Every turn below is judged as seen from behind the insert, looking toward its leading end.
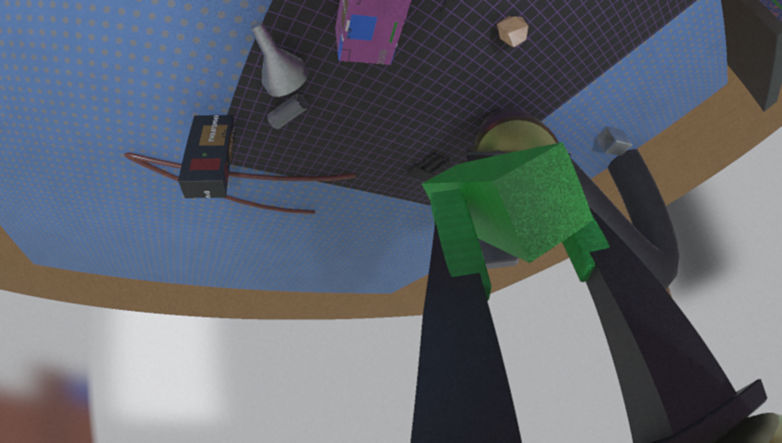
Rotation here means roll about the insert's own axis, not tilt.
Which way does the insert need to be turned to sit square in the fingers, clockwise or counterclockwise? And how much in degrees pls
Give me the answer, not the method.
20 degrees clockwise
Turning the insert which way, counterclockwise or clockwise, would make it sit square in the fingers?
clockwise
